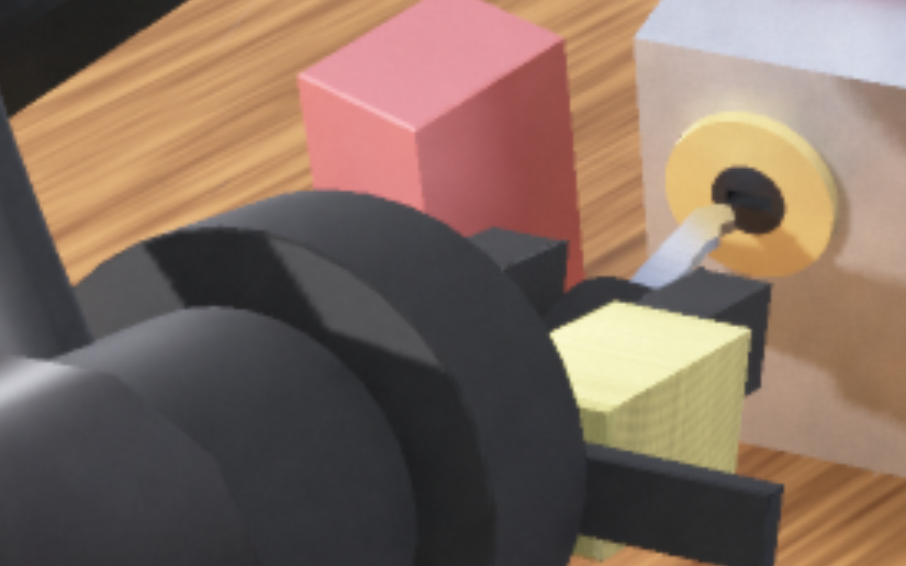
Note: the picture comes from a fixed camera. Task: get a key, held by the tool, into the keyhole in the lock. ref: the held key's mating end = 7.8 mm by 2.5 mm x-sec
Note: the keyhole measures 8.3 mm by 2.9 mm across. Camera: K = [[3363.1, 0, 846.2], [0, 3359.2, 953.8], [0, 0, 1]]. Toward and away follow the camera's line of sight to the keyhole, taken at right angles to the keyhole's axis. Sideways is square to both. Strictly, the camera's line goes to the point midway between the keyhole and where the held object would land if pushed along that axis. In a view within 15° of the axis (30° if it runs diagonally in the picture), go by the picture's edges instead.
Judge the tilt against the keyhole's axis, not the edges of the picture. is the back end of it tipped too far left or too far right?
left

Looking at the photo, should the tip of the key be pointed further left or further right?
It should be pointed further left.

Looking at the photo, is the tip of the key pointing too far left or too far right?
It's pointing too far right.

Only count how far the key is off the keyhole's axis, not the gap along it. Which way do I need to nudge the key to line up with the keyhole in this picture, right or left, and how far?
Right, 2.4 mm

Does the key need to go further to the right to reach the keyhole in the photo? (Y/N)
Y

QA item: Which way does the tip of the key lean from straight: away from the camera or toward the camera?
The tip leans 4° toward the camera.
